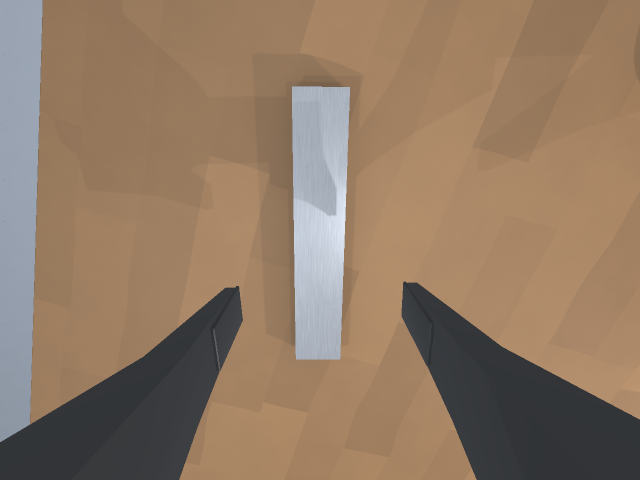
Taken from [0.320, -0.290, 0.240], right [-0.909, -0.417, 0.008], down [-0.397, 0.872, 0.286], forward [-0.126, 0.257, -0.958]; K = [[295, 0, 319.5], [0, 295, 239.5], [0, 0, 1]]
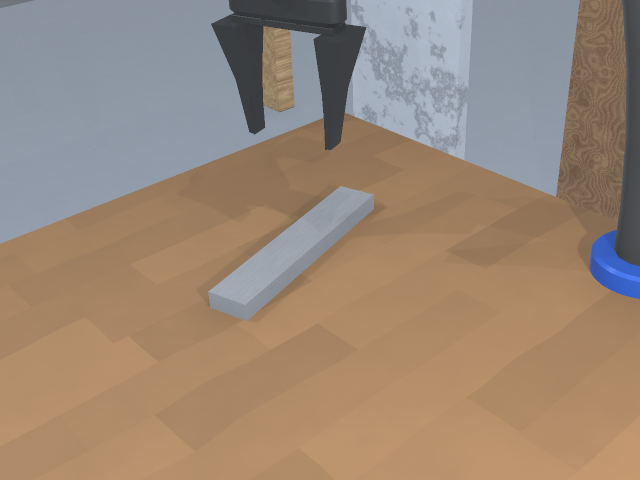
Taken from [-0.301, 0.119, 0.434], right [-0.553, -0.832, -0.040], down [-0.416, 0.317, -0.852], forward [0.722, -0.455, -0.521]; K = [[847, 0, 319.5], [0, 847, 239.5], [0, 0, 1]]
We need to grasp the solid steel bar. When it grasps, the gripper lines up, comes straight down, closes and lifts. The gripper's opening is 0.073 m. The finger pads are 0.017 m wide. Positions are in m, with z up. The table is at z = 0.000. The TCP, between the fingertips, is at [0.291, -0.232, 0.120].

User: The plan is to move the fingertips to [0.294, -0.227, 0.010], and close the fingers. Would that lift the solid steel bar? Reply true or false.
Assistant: true

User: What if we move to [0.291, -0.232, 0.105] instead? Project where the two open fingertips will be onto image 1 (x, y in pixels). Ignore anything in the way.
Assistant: [248, 288] and [394, 285]

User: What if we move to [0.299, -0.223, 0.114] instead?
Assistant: [222, 306] and [374, 302]
